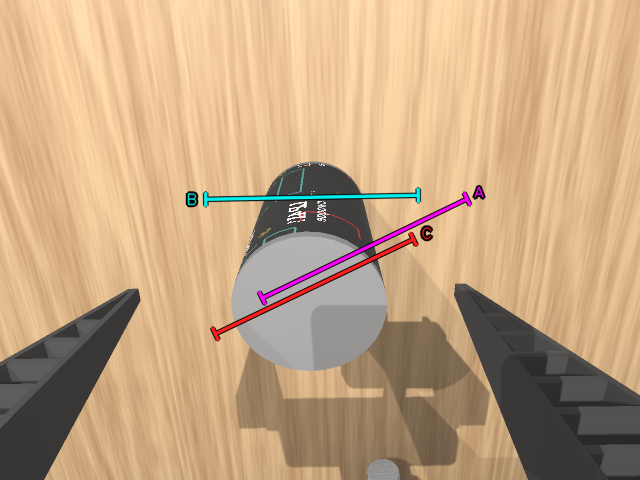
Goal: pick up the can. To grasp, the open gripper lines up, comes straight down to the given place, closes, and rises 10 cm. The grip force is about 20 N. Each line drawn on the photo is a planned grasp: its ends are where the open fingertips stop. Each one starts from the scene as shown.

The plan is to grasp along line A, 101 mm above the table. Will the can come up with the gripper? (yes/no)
no

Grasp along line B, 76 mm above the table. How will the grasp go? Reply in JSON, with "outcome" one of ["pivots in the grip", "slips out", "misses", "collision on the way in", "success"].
{"outcome": "slips out"}
